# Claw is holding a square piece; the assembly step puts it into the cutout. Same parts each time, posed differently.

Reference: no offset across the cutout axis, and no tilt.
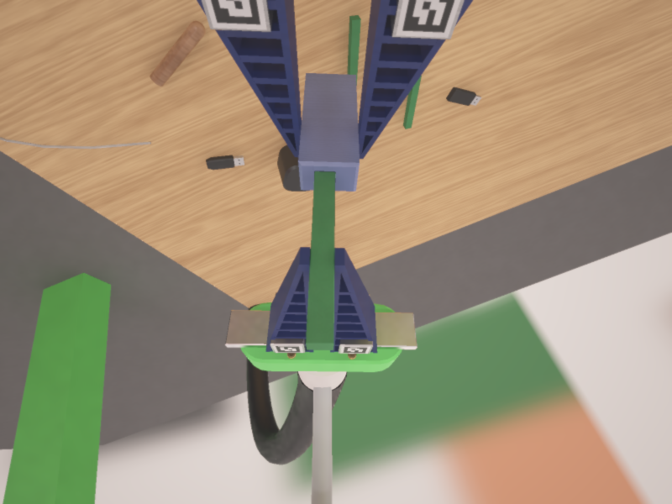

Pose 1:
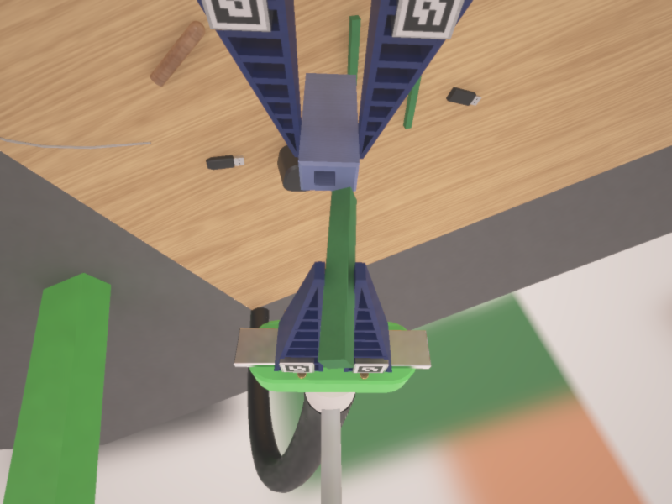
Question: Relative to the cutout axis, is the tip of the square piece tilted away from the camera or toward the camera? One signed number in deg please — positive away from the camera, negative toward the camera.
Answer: 5
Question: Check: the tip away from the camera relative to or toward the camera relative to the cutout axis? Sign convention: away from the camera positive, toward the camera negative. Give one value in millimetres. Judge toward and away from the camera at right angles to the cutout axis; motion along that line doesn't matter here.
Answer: 3.8
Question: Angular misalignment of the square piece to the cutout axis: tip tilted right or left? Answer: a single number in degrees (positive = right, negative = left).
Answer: 3
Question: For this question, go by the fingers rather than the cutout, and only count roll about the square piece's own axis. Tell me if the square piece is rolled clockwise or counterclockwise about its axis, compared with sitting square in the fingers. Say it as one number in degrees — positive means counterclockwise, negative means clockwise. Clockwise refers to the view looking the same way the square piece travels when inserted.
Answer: 22
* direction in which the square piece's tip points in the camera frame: [0.05, -0.81, 0.58]

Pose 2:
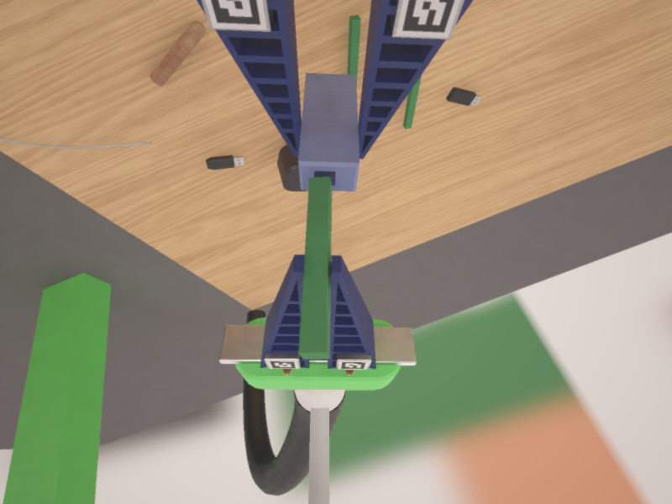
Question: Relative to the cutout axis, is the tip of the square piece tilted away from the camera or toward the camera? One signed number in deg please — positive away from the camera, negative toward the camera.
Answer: 0
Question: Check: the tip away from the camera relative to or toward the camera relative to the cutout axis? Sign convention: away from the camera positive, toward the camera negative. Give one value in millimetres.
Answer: 0.3
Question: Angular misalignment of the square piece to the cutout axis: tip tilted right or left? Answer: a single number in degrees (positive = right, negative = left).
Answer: 0
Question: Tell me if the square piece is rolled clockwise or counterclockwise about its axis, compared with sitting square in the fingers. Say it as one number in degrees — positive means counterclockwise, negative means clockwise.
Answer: 8
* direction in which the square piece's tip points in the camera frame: [0.00, -0.86, 0.51]

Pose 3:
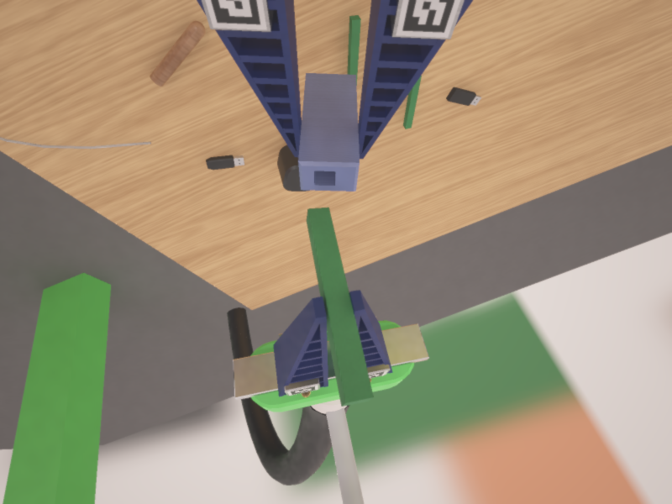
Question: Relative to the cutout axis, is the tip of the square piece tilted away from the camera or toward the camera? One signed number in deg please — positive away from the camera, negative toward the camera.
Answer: 0
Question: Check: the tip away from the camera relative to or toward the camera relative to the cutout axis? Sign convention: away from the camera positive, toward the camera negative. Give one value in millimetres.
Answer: 2.0
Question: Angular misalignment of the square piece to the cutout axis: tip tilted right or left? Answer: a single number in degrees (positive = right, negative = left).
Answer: -12
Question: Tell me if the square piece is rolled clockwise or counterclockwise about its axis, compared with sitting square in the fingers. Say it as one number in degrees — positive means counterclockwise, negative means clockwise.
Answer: -7
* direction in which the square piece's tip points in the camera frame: [-0.20, -0.85, 0.49]
